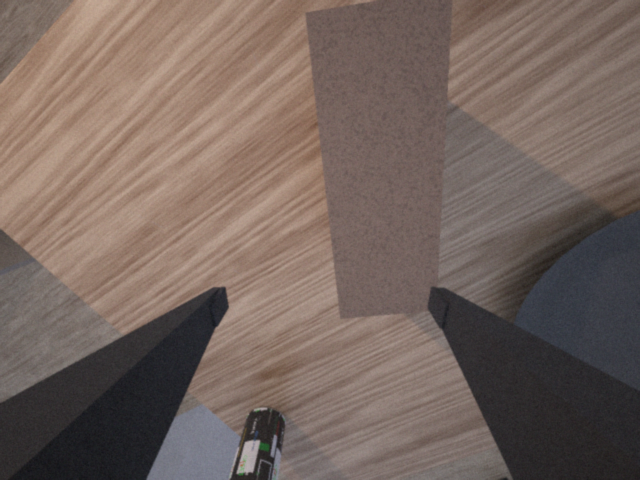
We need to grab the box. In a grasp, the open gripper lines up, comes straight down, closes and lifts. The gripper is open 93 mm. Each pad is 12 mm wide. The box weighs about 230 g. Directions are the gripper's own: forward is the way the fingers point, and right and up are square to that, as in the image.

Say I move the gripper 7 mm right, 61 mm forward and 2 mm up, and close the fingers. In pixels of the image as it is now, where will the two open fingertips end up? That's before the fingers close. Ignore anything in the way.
(269, 244) and (405, 243)

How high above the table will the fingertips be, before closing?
69 mm

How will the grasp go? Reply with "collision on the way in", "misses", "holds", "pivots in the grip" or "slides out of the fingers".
collision on the way in

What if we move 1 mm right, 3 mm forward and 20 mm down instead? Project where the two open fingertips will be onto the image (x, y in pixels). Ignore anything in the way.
(238, 327) and (423, 328)

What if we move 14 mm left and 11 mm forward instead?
(208, 284) and (391, 284)

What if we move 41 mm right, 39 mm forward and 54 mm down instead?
(319, 330) and (456, 331)
